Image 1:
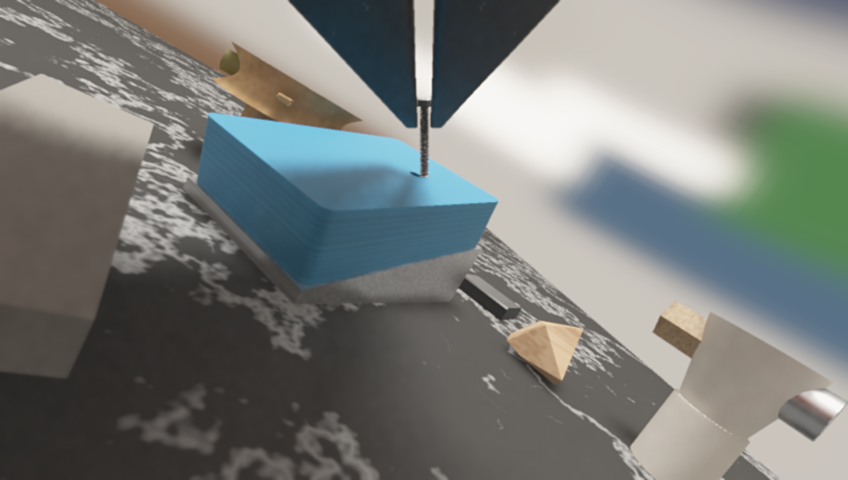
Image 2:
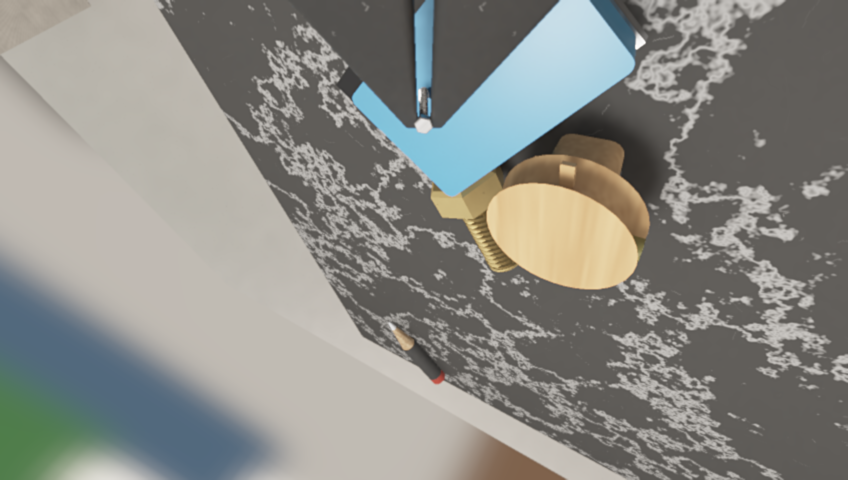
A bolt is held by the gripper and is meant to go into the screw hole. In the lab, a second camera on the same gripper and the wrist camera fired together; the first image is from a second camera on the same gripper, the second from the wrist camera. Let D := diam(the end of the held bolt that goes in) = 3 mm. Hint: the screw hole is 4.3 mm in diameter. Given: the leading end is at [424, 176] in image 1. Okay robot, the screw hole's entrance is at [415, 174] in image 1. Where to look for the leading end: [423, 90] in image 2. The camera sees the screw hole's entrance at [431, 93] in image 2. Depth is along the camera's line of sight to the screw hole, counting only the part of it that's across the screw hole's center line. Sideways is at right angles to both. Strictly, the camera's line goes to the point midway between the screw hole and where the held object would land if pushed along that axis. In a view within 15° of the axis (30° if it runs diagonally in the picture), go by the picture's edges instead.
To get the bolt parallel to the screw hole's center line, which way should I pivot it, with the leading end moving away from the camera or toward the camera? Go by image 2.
toward

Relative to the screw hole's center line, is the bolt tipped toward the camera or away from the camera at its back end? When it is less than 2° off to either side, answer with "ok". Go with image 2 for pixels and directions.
toward

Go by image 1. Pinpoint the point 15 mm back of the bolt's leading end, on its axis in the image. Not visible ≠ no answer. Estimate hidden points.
[424, 127]

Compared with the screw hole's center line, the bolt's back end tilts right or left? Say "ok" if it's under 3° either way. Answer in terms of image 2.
right

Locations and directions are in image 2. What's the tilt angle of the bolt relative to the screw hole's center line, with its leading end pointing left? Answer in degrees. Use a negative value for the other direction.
16.4

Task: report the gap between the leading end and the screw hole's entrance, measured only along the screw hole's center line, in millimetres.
0.6

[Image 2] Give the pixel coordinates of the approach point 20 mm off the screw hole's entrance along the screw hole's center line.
[407, 121]

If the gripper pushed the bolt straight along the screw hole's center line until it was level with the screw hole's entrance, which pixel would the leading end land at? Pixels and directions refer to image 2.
[424, 90]

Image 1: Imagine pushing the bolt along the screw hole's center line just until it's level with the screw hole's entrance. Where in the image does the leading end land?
[423, 178]
